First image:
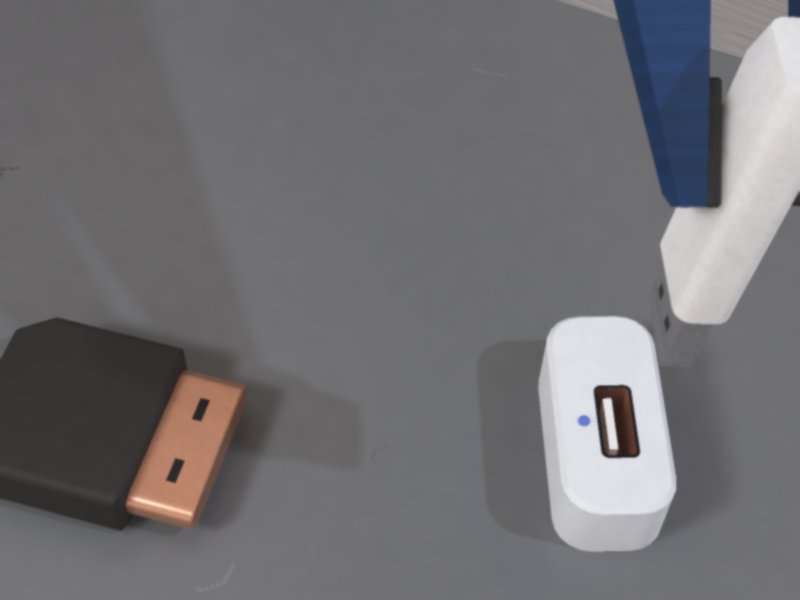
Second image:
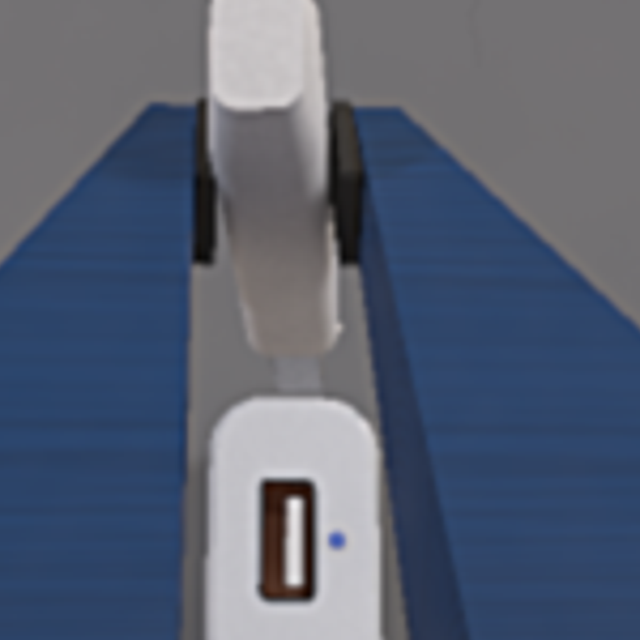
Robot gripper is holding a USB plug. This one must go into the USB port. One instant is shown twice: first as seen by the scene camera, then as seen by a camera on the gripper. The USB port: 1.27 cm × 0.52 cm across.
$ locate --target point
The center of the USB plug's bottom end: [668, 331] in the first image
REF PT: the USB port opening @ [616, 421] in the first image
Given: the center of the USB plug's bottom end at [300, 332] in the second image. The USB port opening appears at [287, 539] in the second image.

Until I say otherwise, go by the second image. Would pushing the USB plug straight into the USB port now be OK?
No. Tilt the USB plug's rear end 6 degrees right, pivoting on its tip. Shift the USB plug 1 mm right and 8 mm closer to the camera. Then guide it straight in.
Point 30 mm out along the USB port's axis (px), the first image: [646, 318]
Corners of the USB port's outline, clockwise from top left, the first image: [596, 388], [627, 387], [637, 454], [605, 455]
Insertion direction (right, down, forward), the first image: [-0.03, 0.58, 0.82]
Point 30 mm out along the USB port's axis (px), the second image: [299, 450]
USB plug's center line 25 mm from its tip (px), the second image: [283, 217]
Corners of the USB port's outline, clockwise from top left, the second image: [263, 482], [311, 483], [311, 598], [262, 597]
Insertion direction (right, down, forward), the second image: [-0.01, 0.47, 0.88]
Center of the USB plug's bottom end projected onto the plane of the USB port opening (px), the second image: [283, 465]
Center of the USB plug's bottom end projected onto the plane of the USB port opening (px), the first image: [625, 465]
